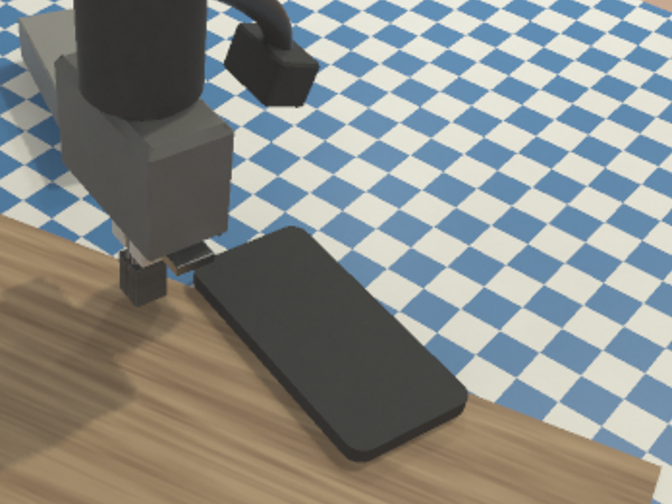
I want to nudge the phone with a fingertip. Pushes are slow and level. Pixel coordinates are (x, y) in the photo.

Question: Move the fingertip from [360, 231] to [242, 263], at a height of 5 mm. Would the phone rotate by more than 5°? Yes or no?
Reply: Yes
